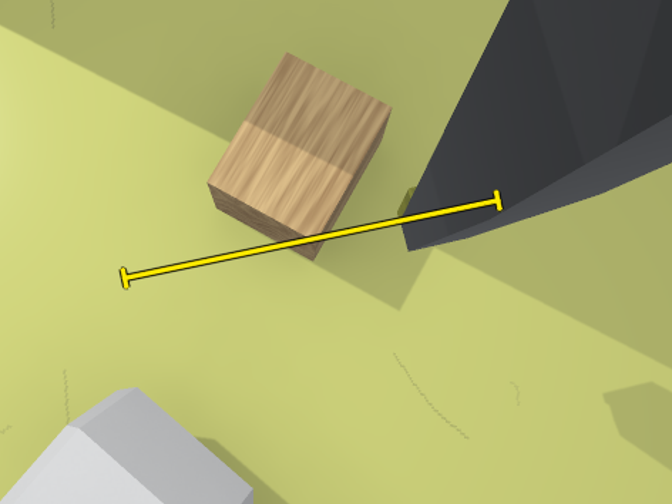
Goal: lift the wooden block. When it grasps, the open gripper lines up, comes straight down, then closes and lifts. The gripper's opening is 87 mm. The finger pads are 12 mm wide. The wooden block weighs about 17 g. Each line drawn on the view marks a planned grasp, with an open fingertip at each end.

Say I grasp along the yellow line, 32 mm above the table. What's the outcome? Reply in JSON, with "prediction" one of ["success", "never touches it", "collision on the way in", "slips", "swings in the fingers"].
{"prediction": "never touches it"}
